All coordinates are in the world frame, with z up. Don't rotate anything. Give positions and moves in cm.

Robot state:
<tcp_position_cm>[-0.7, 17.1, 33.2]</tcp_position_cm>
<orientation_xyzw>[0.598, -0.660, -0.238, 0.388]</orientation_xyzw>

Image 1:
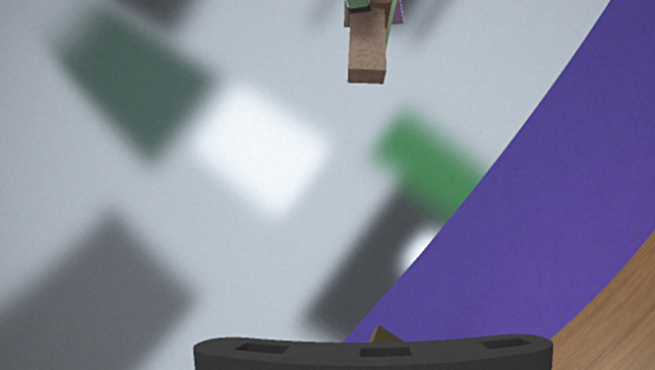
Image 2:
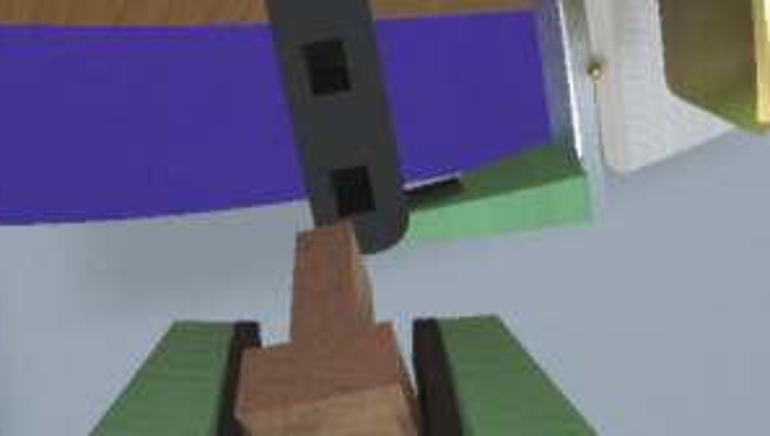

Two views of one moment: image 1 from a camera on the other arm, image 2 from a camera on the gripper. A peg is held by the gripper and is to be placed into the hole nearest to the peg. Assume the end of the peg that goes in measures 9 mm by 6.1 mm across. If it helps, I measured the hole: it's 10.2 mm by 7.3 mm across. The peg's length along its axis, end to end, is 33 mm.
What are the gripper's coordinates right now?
[-0.7, 17.1, 33.2]
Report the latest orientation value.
[0.598, -0.660, -0.238, 0.388]
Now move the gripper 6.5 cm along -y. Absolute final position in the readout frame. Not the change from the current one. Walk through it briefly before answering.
Now at [-0.7, 17.1, 33.2]
Move by [0.0, -6.5, 0.0]
x: -0.7 + 0.0 = -0.7
y: 17.1 - 6.5 = 10.6
z: 33.2 + 0.0 = 33.2
Answer: [-0.7, 10.6, 33.2]
